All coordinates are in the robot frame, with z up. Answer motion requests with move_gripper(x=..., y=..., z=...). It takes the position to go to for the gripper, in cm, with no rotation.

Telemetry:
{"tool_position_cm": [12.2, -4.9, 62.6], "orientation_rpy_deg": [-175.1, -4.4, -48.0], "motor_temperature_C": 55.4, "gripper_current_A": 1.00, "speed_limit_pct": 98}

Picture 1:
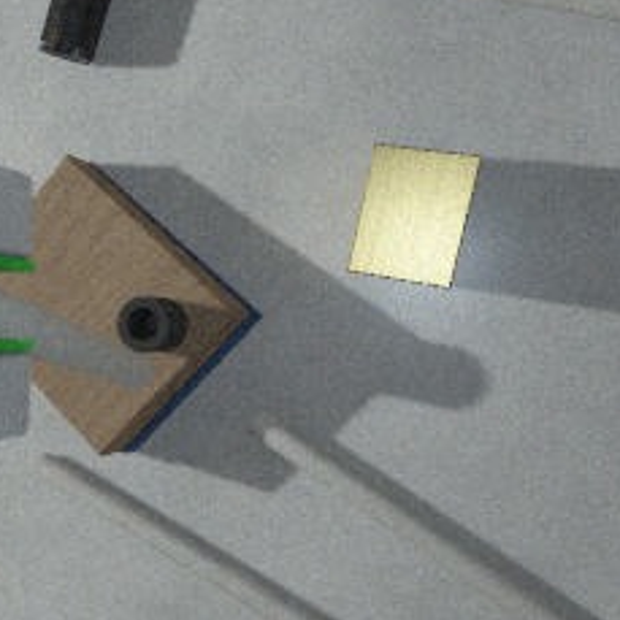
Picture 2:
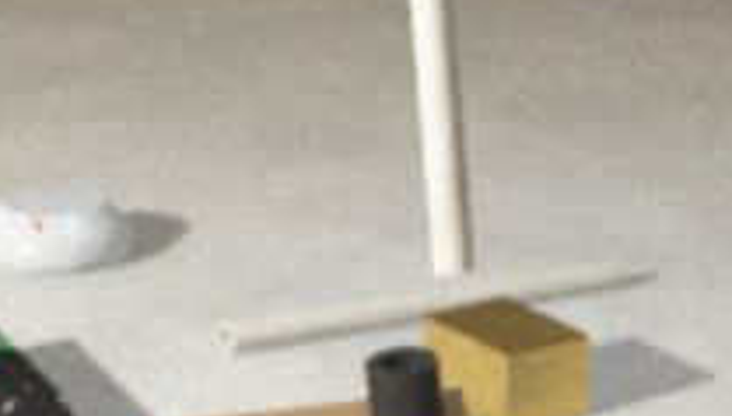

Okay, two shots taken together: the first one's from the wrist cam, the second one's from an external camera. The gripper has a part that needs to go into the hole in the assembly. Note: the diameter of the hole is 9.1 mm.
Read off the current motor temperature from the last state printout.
55.4 C

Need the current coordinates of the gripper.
[12.2, -4.9, 62.6]
